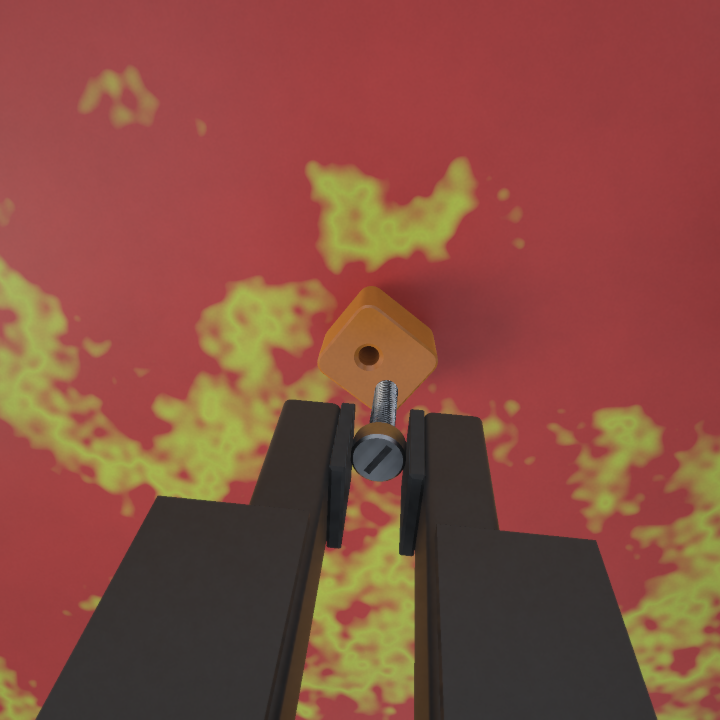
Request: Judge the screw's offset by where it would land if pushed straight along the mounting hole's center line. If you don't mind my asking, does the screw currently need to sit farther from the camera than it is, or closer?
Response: farther
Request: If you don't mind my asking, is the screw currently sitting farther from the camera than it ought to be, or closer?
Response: closer
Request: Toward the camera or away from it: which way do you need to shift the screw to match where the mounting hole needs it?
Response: Away
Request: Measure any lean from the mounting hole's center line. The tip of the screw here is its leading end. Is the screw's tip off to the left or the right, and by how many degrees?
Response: The right, 2°
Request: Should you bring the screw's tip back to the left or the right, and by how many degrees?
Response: The left, 2°
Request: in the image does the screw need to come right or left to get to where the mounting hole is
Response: left
